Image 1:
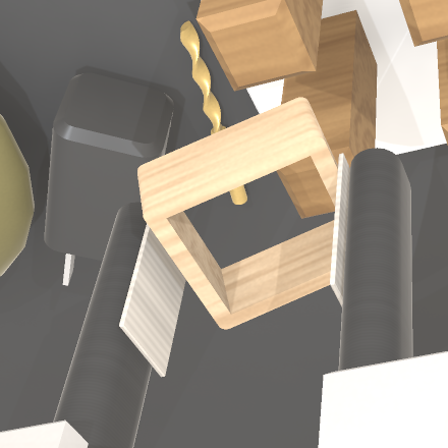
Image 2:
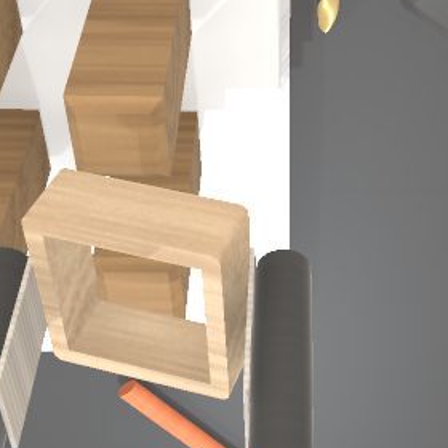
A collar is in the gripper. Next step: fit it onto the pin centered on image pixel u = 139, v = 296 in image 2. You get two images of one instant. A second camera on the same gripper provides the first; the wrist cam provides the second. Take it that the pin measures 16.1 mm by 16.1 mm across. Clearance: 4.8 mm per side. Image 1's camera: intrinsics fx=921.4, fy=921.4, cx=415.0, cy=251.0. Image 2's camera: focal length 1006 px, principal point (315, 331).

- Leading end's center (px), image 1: (256, 195)
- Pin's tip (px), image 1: (256, 52)
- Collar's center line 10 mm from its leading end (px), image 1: (265, 229)
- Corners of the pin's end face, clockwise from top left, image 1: (210, 32), (275, 15), (300, 71), (238, 86)
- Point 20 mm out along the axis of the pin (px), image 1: (243, 124)
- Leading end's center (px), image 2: (161, 261)
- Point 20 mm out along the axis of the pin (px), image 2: (126, 374)
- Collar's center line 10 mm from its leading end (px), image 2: (137, 301)
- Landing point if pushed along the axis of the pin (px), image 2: (168, 210)
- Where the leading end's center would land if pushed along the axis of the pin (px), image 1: (263, 148)
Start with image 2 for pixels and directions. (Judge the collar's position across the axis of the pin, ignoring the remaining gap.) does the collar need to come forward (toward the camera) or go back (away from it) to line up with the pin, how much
back, 21.9 mm
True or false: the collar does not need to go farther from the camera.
False
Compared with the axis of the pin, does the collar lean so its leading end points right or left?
Right
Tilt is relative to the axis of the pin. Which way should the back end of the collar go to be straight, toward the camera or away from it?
Toward the camera, by 4°.
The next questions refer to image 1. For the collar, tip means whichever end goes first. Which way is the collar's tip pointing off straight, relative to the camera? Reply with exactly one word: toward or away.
away
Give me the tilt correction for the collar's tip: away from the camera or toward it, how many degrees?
Toward the camera, 9°
